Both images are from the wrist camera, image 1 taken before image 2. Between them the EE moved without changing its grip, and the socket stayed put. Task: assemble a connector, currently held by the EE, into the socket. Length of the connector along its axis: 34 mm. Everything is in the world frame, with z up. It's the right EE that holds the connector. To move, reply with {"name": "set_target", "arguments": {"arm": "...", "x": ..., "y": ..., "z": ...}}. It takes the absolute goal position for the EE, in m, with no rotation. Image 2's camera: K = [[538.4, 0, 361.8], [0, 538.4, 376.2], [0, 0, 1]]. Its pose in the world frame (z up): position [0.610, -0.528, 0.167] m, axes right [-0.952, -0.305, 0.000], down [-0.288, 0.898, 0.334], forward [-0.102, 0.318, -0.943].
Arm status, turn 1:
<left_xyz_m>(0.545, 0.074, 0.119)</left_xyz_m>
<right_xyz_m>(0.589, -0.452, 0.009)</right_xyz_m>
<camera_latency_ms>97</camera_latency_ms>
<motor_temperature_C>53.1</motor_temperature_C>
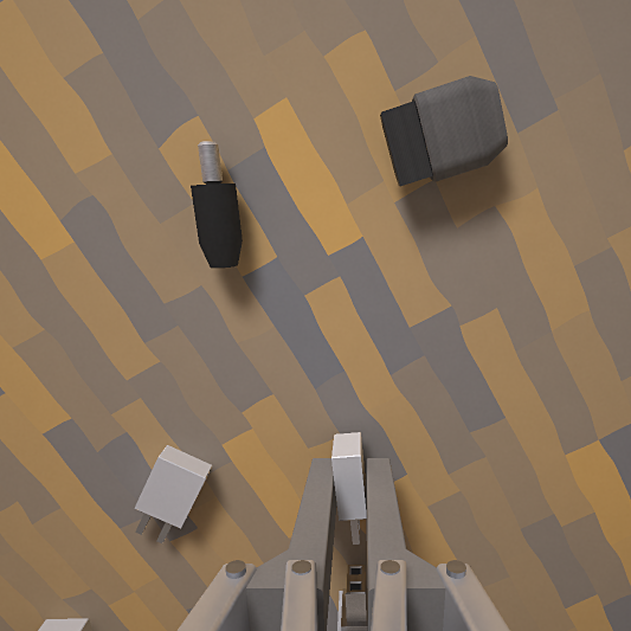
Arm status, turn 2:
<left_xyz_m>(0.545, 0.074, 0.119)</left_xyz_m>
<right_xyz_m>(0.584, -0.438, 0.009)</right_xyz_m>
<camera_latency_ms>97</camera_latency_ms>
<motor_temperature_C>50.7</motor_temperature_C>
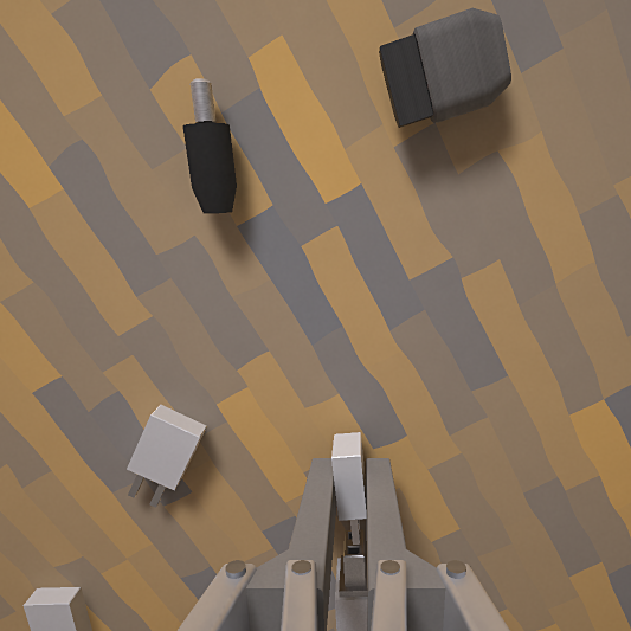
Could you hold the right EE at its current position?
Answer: {"name": "set_target", "arguments": {"arm": "right", "x": 0.584, "y": -0.438, "z": 0.009}}
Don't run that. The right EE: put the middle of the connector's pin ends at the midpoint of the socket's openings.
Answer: {"name": "set_target", "arguments": {"arm": "right", "x": 0.584, "y": -0.434, "z": 0.007}}
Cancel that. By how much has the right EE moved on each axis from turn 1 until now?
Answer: (-0.005, 0.014, 0.000)
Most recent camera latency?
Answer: 97 ms
